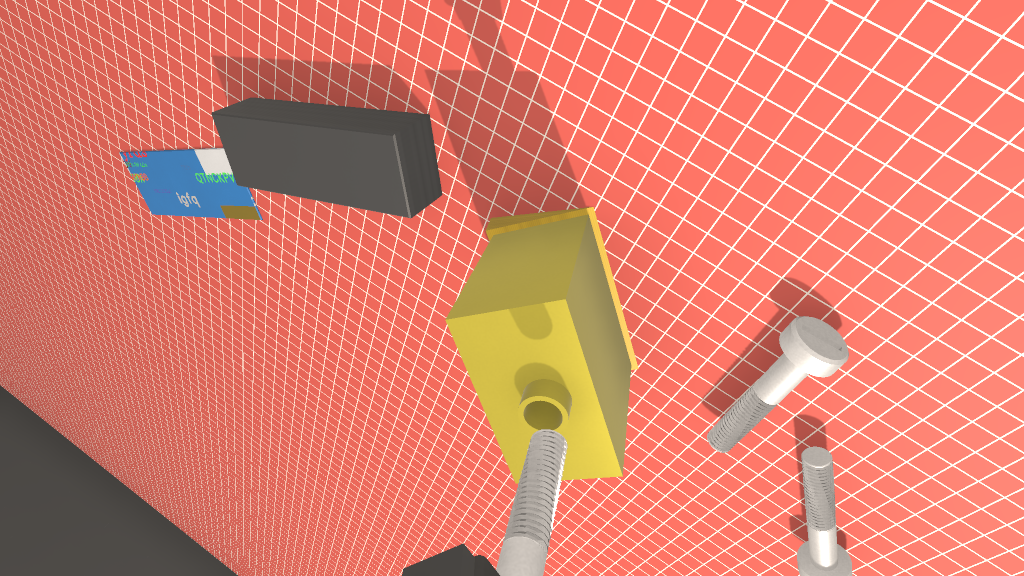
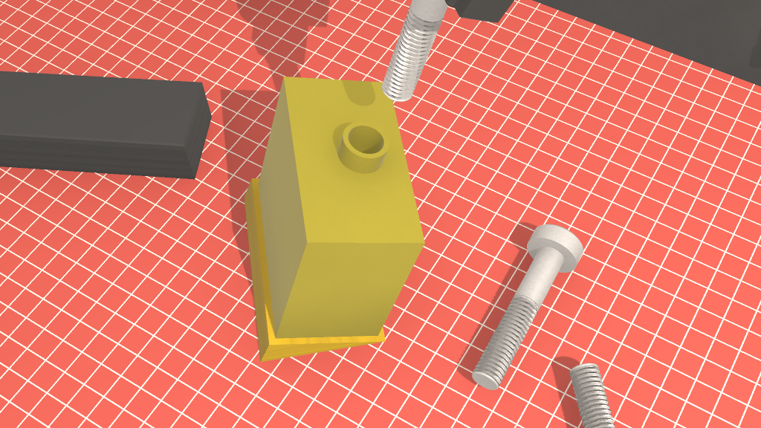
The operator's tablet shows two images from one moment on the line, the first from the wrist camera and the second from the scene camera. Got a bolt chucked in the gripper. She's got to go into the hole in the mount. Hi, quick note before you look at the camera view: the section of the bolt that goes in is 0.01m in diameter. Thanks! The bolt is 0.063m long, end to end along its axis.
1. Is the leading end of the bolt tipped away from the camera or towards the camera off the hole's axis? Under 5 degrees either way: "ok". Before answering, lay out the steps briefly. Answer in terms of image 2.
If it were straight, the bolt would be seen about 47° from end-on
It's seen about 47° from end-on
Its rear end leans 47 - 47 = 0°
Answer: ok

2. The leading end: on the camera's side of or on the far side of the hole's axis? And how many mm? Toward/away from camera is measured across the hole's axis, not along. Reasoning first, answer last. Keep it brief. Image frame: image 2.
Image 2: leading end at (396, 90), hole at (366, 139)
Image 1: leading end at (549, 442), hole at (542, 416)
Let g be the gap along the axis, d the offset away from image 2's camera, and s the offset to the right in image 2
s ≈ 3.6 mm
In image 2 it looks 17.1 mm out along the axis: 0.68 g + 0.73 d - 0.01 s = 17.1
In image 1 it looks 6.0 mm out along the axis: 0.68 g - 0.73 d - 0.04 s = 6.0
Solving: g = 17.1 mm, d = 7.5 mm
Answer: 7.5 mm to the far side
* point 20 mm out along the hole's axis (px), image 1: (529, 467)
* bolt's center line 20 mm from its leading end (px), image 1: (535, 504)
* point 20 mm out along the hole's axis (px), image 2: (382, 95)
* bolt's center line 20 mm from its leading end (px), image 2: (415, 42)
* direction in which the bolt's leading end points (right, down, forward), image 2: [-0.25, 0.59, 0.77]
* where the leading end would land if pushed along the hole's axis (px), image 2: (383, 127)
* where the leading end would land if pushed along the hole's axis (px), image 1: (558, 399)
